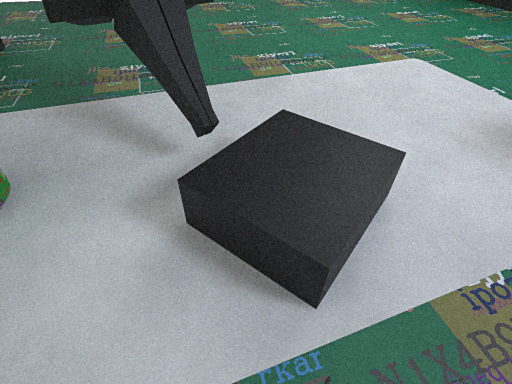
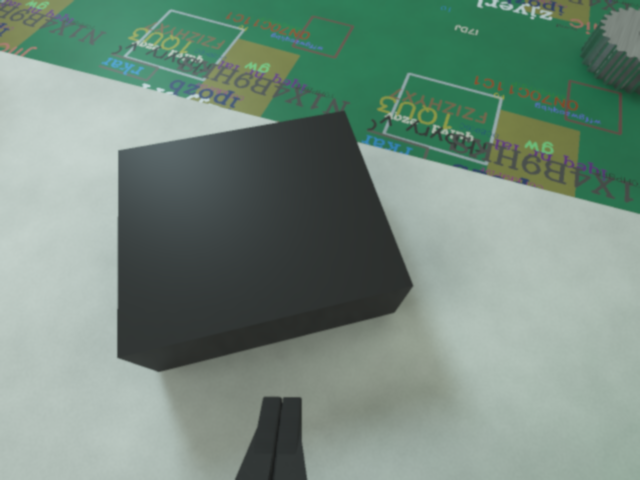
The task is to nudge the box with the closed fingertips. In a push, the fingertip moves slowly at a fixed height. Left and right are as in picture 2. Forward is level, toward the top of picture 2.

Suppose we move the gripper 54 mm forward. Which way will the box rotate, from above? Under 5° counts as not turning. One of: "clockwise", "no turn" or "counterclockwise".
counterclockwise

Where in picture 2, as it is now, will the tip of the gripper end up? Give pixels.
[289, 259]

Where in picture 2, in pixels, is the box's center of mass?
[258, 232]

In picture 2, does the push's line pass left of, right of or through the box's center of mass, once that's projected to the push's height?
Right of it
